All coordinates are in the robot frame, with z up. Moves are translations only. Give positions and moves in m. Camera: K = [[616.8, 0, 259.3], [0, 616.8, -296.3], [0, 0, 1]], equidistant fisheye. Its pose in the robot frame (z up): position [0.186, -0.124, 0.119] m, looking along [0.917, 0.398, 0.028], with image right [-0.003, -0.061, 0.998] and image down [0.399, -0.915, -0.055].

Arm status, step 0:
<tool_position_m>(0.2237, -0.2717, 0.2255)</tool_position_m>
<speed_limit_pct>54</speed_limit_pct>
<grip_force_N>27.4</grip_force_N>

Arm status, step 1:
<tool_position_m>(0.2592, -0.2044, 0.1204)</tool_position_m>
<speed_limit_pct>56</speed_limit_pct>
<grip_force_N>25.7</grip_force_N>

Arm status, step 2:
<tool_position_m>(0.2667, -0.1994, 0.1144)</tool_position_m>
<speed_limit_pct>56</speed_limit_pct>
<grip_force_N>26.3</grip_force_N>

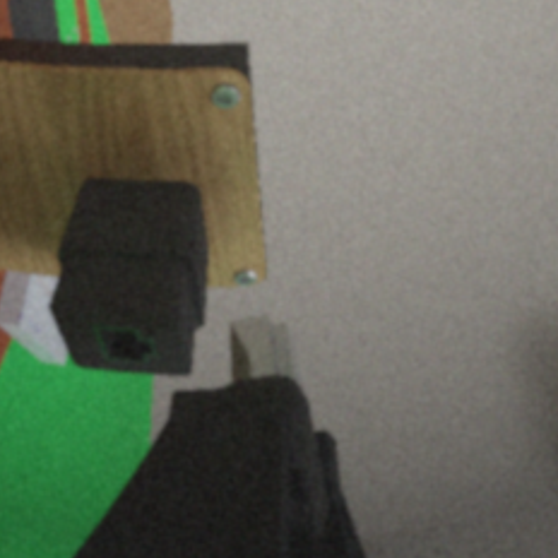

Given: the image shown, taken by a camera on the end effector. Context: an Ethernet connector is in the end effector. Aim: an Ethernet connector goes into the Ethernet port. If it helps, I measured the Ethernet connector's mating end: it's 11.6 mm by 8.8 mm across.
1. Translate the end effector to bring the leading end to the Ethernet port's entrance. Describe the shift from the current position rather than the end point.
(0.0145, -0.0139, -0.0277)

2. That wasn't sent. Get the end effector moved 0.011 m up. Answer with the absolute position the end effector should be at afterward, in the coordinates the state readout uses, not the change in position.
(0.2667, -0.1994, 0.1254)
